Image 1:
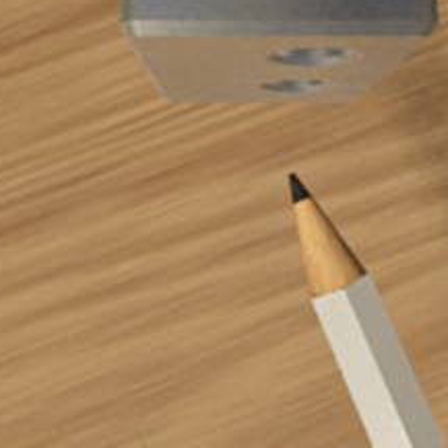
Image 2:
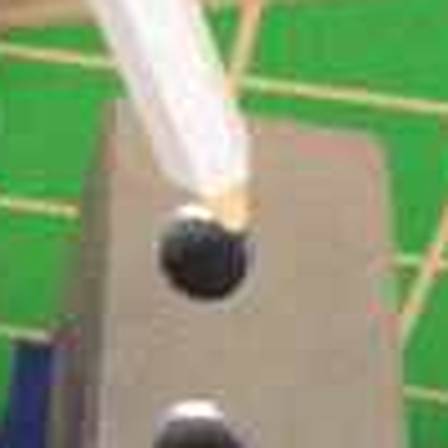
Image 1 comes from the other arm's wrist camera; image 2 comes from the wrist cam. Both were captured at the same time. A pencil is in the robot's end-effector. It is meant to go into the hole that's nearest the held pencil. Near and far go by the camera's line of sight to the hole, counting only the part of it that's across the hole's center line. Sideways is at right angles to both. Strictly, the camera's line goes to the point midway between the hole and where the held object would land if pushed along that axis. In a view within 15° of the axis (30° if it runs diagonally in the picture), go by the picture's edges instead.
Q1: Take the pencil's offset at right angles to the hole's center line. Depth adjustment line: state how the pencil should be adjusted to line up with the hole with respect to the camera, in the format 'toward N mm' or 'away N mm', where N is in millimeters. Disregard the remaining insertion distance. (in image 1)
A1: away 4 mm
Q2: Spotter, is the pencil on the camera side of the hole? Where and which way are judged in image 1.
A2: Yes
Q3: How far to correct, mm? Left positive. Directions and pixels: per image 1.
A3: -1 mm
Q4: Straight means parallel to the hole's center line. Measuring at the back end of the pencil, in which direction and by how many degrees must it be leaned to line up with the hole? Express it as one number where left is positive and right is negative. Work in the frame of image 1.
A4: +23°
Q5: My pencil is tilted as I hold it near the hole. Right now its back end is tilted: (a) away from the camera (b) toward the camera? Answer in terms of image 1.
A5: a
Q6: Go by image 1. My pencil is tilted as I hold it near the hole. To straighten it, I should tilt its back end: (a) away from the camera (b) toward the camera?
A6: b
